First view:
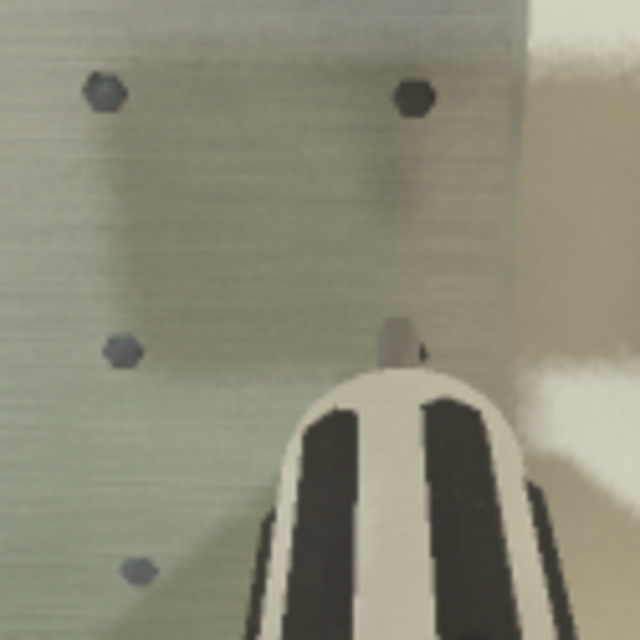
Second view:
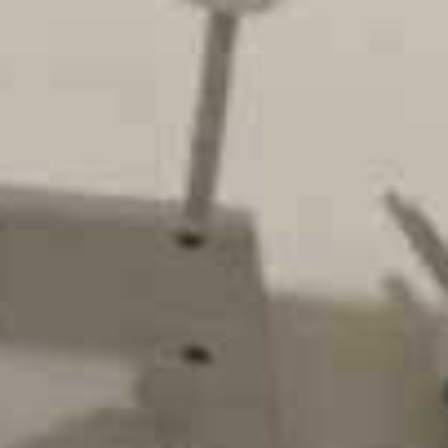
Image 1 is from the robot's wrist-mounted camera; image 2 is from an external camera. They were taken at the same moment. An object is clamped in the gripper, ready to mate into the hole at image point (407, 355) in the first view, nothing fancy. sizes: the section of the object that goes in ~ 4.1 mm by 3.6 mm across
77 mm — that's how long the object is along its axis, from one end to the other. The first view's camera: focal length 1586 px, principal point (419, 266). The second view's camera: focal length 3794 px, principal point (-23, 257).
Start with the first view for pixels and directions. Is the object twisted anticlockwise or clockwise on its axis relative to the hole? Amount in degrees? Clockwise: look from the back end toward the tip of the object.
Hard to tell from this view: probably between 14° clockwise and 23° anticlockwise. I'd look again from closer, or from another side.
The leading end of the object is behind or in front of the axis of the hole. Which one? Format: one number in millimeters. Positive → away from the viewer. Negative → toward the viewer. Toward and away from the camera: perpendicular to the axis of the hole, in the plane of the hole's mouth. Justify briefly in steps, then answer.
The first view: tip at (397, 334), hole at (407, 355)
The second view: tip at (197, 219), hole at (196, 354)
Let g be the gap along the axis, d the offset away from the first view's camera, and s the offset to the right in the first view
s ≈ -0.9 mm
In the first view it looks -2.0 mm out along the axis: 0.52 g + 0.85 d = -2.0
In the second view it looks 17.8 mm out along the axis: 0.85 g - 0.52 d + 0.08 s = 17.8
Solving: g = 14.3 mm, d = -11.1 mm
Answer: -11.1
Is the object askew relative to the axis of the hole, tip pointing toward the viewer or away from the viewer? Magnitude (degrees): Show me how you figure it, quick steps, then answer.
If it were straight, the object would be seen about 31° from end-on
It's seen about 20° from end-on
Its back end leans 31 - 20 = 11° toward the viewer, so its tip points away from the viewer
Answer: 11° away
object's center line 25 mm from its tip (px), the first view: (401, 438)
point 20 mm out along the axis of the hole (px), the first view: (410, 463)
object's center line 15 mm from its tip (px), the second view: (211, 111)
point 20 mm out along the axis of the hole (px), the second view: (216, 224)
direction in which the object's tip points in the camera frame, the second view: [-0.10, 0.94, 0.34]
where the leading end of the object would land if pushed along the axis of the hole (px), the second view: (183, 310)
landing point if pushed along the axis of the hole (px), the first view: (396, 264)
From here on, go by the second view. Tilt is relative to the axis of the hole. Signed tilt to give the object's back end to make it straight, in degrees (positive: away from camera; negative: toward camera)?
-11°
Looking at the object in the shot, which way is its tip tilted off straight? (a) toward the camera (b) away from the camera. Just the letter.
a
